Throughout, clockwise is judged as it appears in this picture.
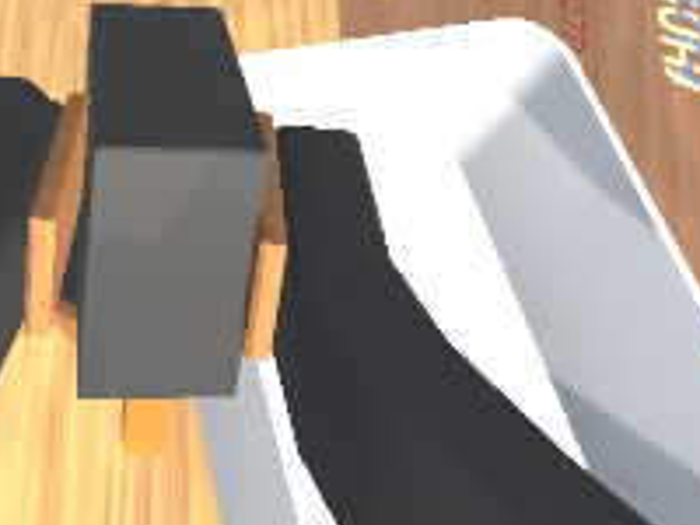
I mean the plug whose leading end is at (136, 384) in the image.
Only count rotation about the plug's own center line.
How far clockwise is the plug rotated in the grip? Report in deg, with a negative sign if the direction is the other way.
-8
